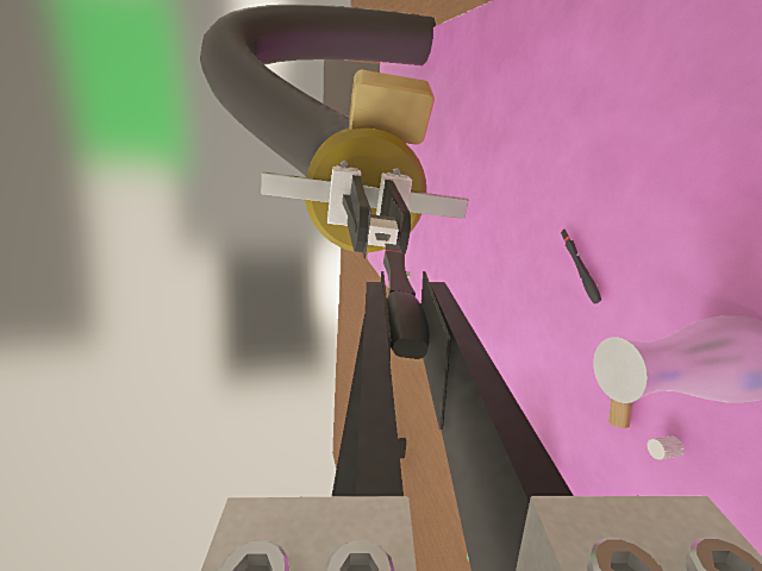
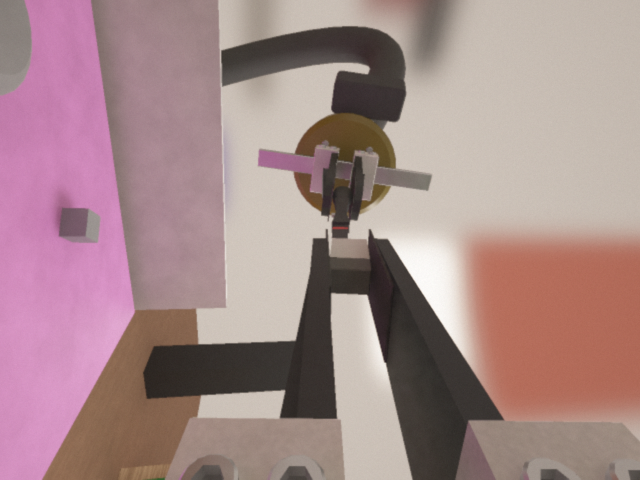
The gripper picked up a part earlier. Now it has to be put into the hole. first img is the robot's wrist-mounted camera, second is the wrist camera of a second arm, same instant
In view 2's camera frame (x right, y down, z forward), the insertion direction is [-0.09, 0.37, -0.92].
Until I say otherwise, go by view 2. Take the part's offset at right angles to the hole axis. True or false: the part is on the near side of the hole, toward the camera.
False
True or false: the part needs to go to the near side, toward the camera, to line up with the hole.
True
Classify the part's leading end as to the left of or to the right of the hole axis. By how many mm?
3.4 mm left
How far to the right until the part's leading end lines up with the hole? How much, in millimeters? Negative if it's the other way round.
3.4
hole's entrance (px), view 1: [382, 237]
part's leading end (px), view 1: [391, 246]
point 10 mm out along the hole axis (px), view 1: [383, 243]
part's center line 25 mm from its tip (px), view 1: [395, 267]
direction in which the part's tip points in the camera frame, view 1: [-0.01, -0.38, 0.92]
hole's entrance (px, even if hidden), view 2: [349, 249]
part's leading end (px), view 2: [339, 240]
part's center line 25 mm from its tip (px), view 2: [340, 220]
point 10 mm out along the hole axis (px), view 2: [348, 239]
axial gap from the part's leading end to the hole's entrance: 10.2 mm
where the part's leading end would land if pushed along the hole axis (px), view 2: [339, 251]
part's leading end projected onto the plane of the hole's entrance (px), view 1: [390, 240]
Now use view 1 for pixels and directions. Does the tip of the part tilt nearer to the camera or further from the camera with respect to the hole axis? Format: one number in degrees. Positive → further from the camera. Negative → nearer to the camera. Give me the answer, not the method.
0
